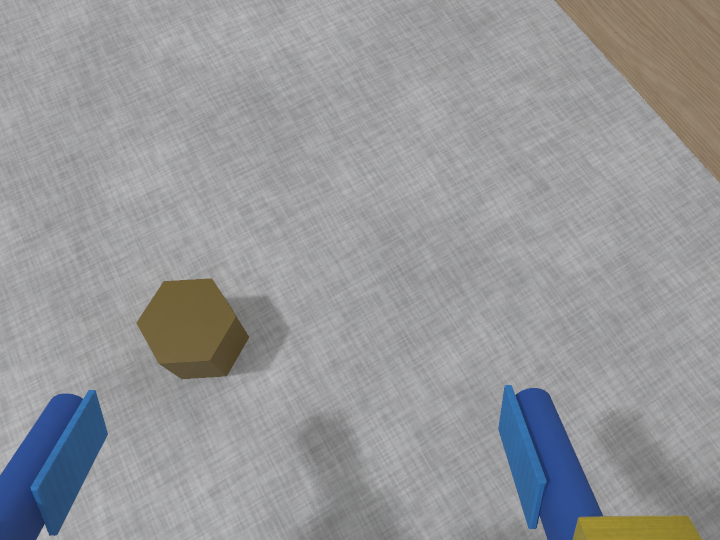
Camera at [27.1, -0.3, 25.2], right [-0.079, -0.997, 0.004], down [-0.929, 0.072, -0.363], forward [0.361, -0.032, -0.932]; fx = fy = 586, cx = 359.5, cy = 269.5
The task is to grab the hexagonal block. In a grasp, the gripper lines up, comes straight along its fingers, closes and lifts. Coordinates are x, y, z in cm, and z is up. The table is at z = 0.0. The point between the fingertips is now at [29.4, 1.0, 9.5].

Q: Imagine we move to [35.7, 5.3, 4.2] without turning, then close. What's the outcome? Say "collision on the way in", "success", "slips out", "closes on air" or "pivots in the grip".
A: closes on air

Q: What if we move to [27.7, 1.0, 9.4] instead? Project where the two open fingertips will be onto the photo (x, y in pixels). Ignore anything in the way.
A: [97, 482] and [511, 477]

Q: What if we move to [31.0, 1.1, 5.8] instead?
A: [146, 378] and [462, 374]

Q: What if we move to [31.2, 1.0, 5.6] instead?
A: [154, 375] and [465, 371]

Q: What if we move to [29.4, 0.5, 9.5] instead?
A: [122, 410] and [519, 405]
